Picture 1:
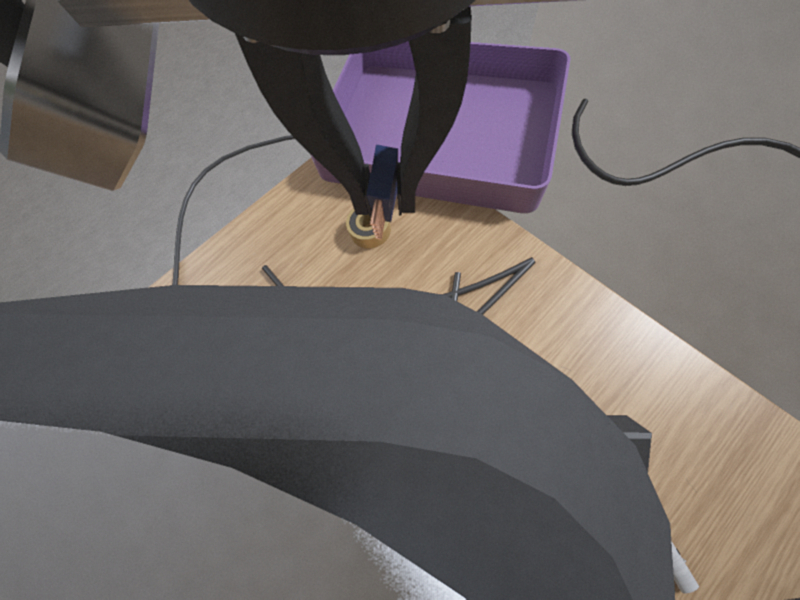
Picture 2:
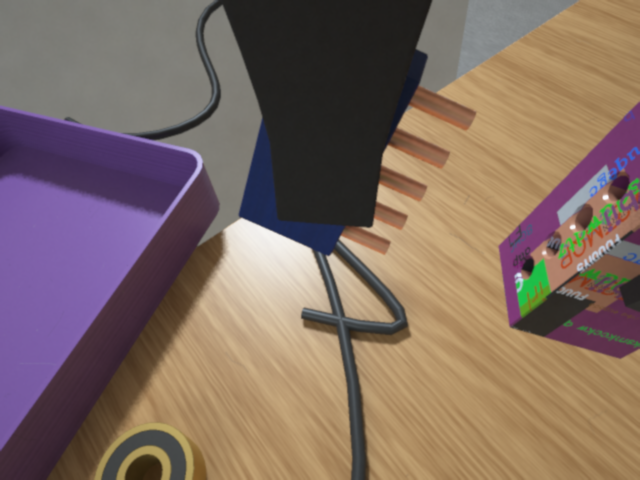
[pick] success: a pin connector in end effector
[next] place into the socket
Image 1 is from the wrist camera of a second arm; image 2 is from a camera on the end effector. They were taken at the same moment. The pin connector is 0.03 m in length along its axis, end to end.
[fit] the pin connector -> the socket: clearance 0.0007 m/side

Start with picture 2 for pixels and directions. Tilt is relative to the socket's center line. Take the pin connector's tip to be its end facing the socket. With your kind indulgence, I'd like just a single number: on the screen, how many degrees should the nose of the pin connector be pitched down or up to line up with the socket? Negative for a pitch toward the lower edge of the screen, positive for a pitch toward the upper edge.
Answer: +6°
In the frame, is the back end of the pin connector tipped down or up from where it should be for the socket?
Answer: up
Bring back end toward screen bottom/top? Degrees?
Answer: Toward screen bottom, 6°
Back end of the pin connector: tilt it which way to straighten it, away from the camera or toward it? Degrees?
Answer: Toward the camera, 7°
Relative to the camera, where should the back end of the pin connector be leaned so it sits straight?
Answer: Toward the camera
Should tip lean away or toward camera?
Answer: away
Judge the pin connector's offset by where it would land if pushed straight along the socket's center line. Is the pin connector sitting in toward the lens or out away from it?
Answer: out
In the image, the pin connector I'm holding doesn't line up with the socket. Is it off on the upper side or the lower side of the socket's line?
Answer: lower
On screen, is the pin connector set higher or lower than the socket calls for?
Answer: lower
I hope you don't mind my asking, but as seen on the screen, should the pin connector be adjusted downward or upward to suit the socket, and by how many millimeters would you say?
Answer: Upward, 4.2 mm
